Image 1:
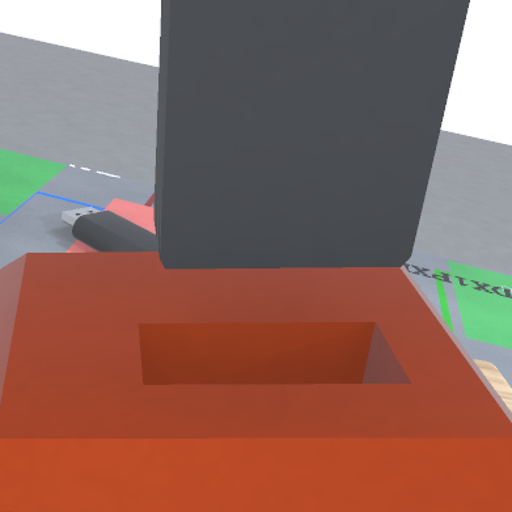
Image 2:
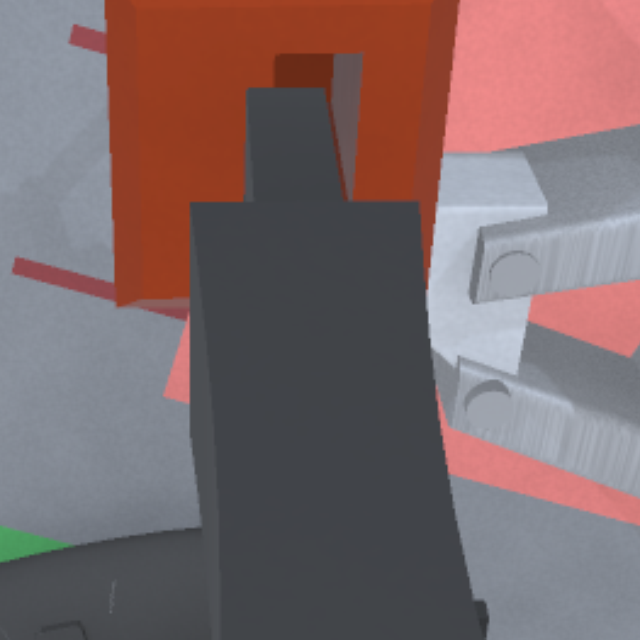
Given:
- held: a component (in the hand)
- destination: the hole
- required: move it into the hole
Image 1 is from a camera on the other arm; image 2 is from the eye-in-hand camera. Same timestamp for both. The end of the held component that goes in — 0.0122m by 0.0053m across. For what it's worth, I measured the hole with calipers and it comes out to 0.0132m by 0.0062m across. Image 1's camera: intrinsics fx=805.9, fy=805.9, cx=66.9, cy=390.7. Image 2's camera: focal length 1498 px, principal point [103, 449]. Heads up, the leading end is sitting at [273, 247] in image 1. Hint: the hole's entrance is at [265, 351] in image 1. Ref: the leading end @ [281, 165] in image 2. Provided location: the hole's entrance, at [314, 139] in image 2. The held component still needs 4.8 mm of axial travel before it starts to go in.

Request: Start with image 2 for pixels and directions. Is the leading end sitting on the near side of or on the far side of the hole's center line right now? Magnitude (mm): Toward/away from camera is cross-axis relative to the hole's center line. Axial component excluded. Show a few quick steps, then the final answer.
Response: Image 2: leading end at [281, 165], hole at [314, 139]
Image 1: leading end at [273, 247], hole at [265, 351]
Let g be the gap along the axis, d the offset away from image 2's camera, and s the offset to the right in image 2
s ≈ -2.5 mm
In image 2 it looks 1.4 mm out along the axis: 0.44 g + 0.9 d + 0.02 s = 1.4
In image 1 it looks 5.4 mm out along the axis: 0.86 g - 0.19 d - 0.47 s = 5.4
Solving: g = 4.8 mm, d = -0.7 mm
Final answer: 0.7 mm to the near side
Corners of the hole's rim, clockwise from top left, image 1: [138, 323], [375, 321], [411, 383], [143, 384]
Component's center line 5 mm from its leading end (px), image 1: [285, 152]
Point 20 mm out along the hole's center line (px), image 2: [334, 280]
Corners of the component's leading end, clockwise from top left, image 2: [248, 88], [321, 87], [313, 237], [244, 237]
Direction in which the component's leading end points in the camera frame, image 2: [0.05, -0.61, 0.79]
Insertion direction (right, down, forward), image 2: [0.05, -0.61, 0.79]
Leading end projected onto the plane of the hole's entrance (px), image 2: [278, 135]
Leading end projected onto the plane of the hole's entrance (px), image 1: [263, 327]
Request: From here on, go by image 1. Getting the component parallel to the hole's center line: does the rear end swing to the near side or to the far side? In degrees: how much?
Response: 0 degrees
